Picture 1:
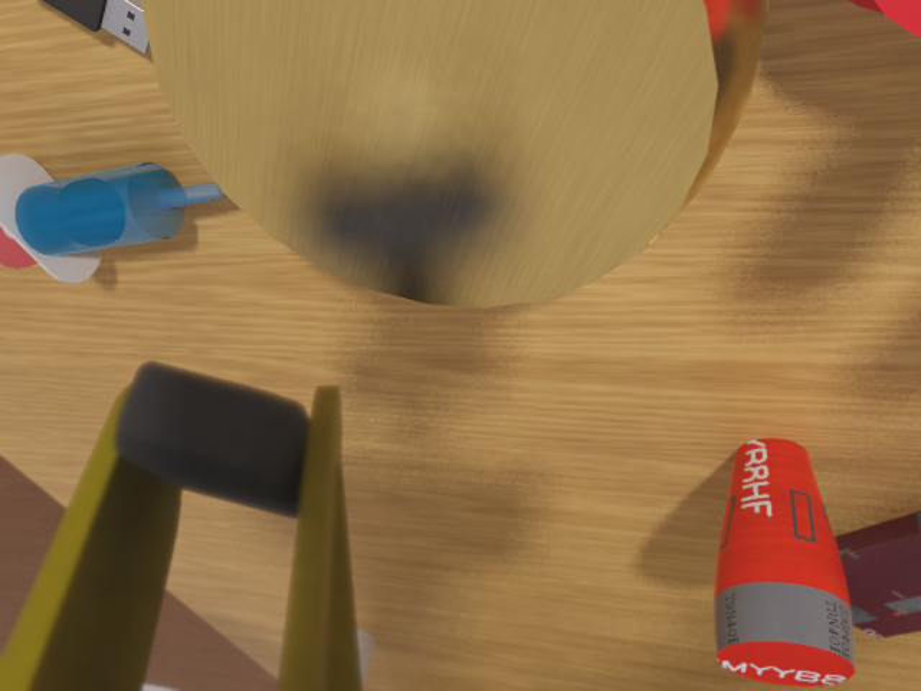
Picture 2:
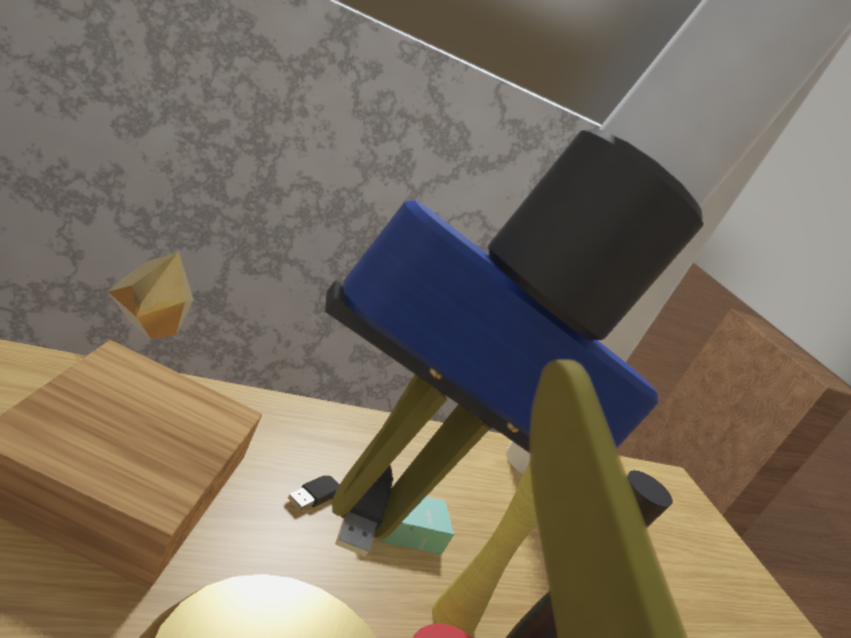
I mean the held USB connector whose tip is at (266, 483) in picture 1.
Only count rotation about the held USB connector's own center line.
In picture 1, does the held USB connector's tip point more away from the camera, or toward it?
Away

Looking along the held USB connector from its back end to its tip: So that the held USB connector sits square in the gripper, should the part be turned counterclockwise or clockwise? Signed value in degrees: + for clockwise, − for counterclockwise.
-14.5

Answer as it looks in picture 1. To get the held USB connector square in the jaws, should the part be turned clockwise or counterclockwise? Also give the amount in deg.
14.5° counterclockwise
